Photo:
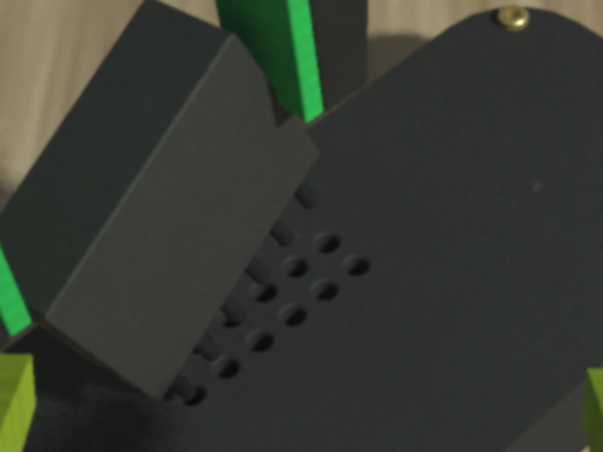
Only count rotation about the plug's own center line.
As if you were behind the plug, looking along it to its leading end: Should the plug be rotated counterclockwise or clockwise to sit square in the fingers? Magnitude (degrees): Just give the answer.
Clockwise, 10°
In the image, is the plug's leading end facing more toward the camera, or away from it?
Away
